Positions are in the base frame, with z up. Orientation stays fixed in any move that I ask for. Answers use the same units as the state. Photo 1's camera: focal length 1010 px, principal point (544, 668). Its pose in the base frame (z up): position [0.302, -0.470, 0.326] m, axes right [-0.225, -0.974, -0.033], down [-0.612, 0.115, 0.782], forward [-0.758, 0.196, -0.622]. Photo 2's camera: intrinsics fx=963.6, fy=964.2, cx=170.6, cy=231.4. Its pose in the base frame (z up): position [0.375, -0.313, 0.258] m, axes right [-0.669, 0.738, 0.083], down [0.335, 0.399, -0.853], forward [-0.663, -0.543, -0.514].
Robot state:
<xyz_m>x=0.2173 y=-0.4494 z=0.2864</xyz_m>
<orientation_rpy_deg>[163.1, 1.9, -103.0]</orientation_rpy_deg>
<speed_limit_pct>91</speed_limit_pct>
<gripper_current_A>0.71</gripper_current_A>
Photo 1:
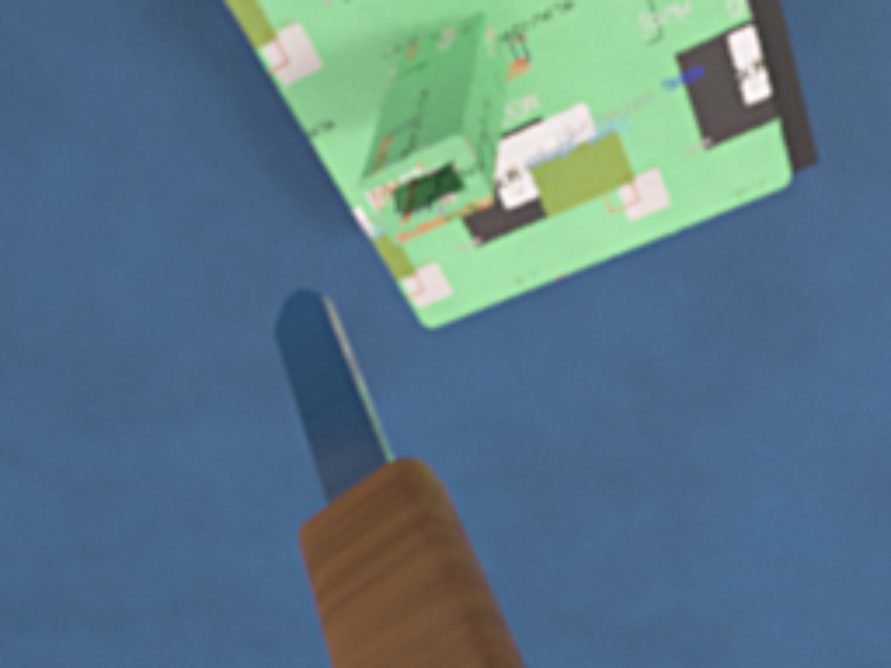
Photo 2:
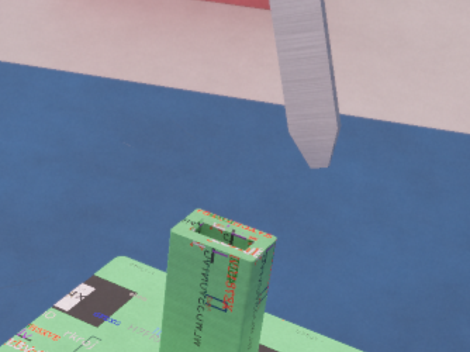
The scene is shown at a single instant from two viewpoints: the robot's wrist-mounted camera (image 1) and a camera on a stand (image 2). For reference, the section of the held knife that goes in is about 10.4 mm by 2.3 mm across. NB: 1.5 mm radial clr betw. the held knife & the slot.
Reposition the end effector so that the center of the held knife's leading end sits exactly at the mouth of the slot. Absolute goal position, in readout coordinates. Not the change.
x=0.2183 y=-0.4705 z=0.2608
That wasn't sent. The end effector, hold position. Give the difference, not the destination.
x=0.0000 y=0.0000 z=0.0000
